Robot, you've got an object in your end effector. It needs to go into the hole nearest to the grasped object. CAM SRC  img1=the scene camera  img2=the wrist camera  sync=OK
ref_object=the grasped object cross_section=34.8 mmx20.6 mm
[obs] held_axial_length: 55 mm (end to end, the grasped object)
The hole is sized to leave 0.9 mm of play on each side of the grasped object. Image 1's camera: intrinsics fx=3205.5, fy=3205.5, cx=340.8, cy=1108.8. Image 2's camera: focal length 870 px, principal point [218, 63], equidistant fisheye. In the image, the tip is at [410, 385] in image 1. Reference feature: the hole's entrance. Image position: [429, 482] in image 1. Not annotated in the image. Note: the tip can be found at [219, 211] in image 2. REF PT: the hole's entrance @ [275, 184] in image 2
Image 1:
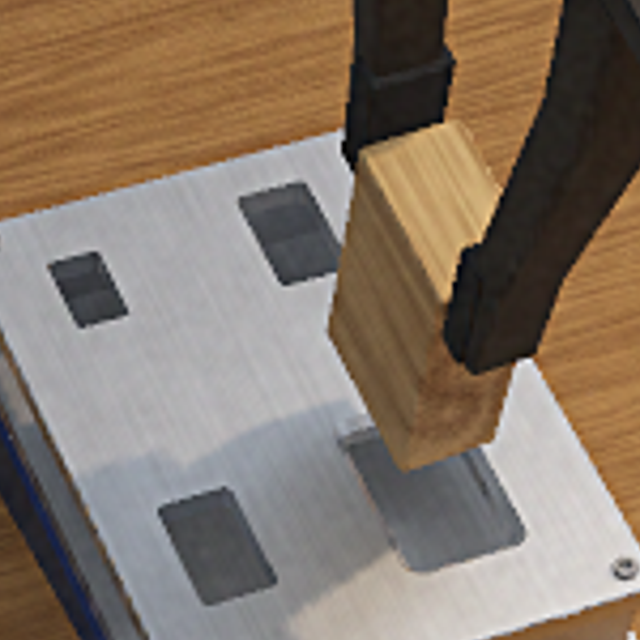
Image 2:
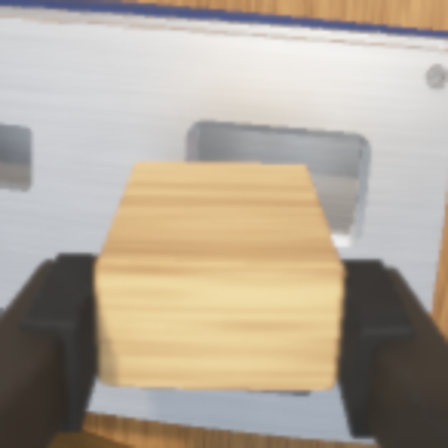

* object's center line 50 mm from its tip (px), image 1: [447, 224]
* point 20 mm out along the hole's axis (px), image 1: [438, 414]
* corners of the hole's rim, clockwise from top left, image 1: [339, 429], [443, 398], [520, 536], [414, 569]
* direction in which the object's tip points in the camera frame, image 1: [-0.11, 0.36, 0.92]
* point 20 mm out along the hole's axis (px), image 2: [268, 212]
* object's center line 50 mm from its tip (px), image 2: [218, 316]
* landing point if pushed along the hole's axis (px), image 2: [230, 186]
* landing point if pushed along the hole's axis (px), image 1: [402, 447]
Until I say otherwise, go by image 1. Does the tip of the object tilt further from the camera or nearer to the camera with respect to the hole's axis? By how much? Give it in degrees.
further, 6°
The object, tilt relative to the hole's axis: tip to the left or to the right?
left
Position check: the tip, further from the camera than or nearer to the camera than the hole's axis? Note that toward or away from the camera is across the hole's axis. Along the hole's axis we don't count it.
further
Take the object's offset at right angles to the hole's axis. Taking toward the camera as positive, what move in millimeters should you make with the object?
7.9 mm
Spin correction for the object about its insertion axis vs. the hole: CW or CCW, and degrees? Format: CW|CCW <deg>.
CW 2
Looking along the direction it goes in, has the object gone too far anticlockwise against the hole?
Yes
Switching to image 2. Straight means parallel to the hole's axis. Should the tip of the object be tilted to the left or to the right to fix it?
The tip should be tilted to the right.
